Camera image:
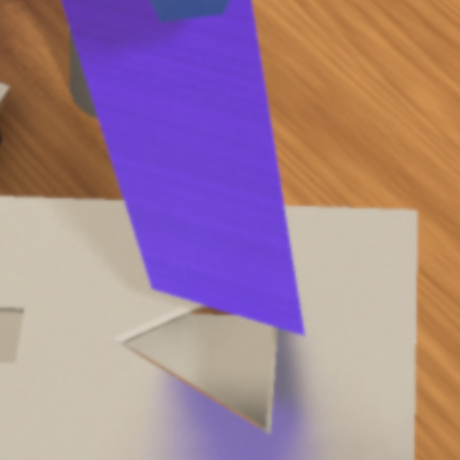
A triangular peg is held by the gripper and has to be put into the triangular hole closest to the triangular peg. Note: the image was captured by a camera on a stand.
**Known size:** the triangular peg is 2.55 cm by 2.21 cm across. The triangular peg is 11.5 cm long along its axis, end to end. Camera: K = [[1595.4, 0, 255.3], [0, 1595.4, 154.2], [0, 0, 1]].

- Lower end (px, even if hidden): [246, 276]
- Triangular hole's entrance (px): [221, 343]
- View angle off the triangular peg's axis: 30°
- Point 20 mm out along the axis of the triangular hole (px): [212, 282]
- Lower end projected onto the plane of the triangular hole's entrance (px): [250, 314]
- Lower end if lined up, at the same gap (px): [215, 306]
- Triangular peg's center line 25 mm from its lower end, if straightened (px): [236, 190]
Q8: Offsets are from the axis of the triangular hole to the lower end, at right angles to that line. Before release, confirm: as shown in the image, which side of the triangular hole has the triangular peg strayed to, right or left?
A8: Right
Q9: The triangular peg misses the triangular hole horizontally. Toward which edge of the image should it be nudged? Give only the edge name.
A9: left
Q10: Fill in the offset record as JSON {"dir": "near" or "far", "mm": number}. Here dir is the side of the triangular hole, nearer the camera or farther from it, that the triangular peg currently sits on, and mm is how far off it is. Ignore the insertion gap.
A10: {"dir": "far", "mm": 5}
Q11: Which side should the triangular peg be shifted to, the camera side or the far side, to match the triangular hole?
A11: The camera side, 5 mm.
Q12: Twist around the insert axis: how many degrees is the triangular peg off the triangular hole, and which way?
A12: 12°, counterclockwise
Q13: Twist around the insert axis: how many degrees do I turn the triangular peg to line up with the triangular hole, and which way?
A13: 12°, clockwise
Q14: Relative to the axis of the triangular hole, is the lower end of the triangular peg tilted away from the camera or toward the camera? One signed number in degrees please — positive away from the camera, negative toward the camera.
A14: -1
